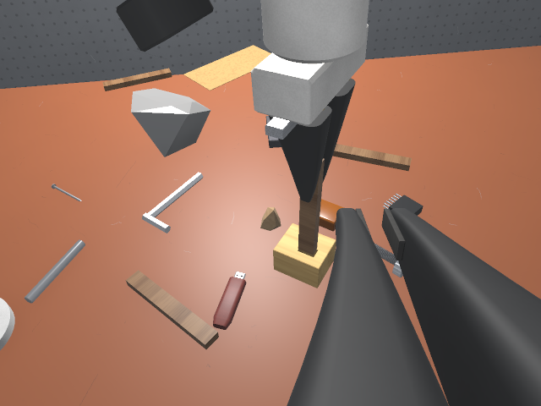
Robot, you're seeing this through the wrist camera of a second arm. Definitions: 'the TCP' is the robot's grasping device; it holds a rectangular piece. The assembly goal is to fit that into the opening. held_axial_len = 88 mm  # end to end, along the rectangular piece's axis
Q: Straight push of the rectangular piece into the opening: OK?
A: Yes. It's lined up and straight, so push it straight in.
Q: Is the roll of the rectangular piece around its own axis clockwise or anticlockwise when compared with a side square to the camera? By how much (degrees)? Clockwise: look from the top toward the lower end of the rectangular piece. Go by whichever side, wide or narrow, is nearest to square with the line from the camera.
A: clockwise, 24 degrees
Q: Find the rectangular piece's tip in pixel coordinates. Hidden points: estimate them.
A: [307, 248]
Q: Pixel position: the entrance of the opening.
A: [307, 250]
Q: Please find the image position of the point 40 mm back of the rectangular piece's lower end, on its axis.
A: [309, 212]
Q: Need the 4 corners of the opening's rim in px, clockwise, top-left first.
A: [302, 243], [318, 250], [313, 257], [297, 250]
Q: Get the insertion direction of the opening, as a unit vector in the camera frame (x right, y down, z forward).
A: [0.03, 0.72, 0.70]
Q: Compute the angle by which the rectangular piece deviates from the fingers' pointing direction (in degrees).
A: 2 degrees
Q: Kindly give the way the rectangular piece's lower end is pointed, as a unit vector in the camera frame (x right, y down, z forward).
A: [0.02, 0.71, 0.71]
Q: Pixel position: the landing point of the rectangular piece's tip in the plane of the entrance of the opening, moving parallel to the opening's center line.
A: [307, 250]
